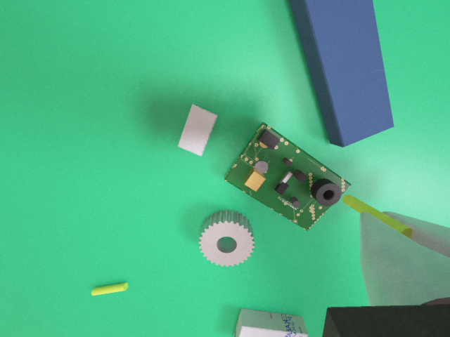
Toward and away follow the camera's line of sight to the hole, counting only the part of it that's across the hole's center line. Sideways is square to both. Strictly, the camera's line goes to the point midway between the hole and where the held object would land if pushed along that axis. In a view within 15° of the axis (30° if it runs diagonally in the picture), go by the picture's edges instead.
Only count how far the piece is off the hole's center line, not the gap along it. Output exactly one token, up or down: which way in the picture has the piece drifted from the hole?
up

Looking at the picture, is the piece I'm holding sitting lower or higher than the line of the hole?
higher

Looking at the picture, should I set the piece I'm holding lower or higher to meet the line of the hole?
lower

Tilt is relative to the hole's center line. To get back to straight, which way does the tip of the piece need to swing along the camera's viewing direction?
Away from the camera

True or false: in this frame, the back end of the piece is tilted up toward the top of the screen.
True

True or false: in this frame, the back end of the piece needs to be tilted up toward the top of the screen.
False
